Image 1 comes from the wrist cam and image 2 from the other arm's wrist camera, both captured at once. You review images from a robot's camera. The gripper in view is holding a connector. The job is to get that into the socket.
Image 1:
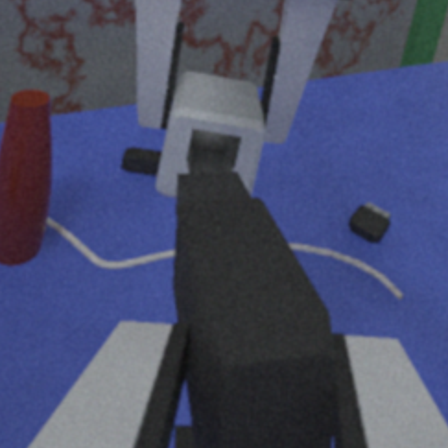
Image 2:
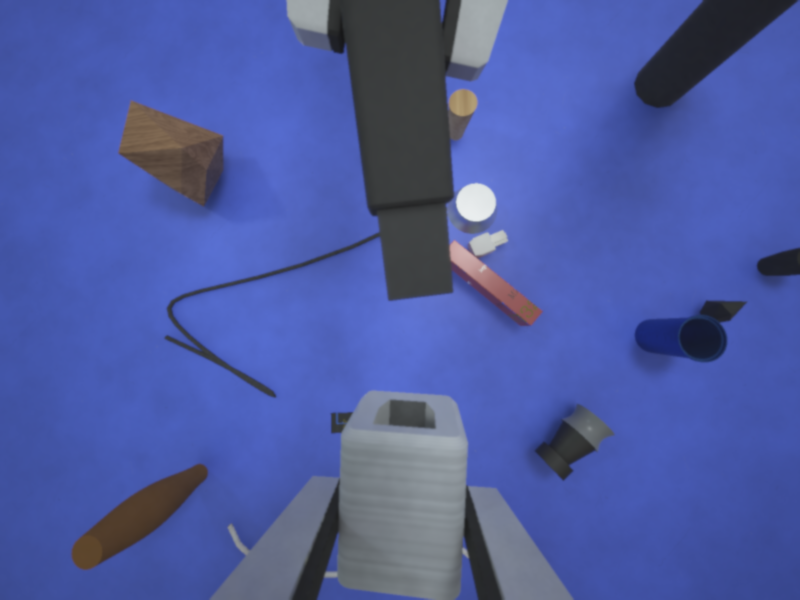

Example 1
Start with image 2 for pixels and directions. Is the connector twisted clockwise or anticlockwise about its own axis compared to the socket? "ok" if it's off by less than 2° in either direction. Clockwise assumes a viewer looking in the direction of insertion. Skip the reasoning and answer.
Anticlockwise
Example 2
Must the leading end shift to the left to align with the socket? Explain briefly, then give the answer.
Leading end at (417, 291), socket at (406, 412)
Gap along the axis ≈ 28.4 mm
Pushed straight in, it lands at (411, 419)
Its miss has a component of 6.0 px to the right
Scale that way ≈ 4.38 px/mm
Offset = 6.0 / 4.38 = 1.4 mm
Answer: Yes
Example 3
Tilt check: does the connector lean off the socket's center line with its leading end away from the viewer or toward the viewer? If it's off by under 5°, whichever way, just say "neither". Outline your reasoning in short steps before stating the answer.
Leading end at (417, 291)
50 mm back along its center line: (388, 25)
If it were straight, that would be at (426, 53)
The difference has a component of 34.7 px toward the viewer
At about 4.39 px/mm, that's 34.7 / 4.39 = 7.9 mm
Its back end leans asin(7.9 / 50) = 9° that way, so its leading end points away from the viewer
Answer: Away
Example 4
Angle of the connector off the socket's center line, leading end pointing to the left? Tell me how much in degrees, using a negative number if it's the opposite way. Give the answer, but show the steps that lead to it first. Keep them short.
Leading end at (417, 291)
50 mm back along its center line: (388, 25)
If it were straight, that would be at (426, 53)
The difference has a component of 36.7 px to the left
At about 5.08 px/mm, that's 36.7 / 5.08 = 7.2 mm
Its back end leans asin(7.2 / 50) = 8° that way, so its leading end points to the right
Answer: -8
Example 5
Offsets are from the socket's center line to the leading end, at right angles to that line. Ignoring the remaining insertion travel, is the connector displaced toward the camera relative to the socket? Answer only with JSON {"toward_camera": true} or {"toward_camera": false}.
{"toward_camera": true}
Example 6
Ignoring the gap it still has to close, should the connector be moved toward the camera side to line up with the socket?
No
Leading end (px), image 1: (205, 203)
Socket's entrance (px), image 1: (212, 157)
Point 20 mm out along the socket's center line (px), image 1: (210, 198)
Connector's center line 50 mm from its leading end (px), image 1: (263, 376)
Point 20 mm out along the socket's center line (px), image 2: (409, 327)
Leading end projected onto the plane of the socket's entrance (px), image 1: (209, 143)
